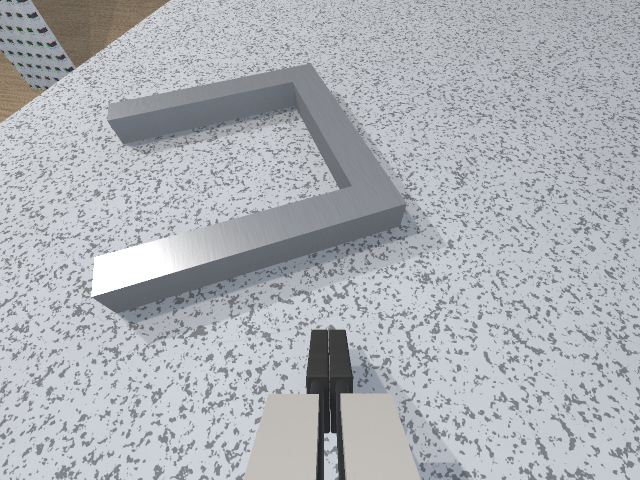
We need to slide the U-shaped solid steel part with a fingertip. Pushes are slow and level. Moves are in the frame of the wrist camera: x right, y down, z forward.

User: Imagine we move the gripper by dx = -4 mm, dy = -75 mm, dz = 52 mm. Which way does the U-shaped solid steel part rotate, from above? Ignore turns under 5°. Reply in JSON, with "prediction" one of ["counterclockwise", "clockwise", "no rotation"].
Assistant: {"prediction": "counterclockwise"}
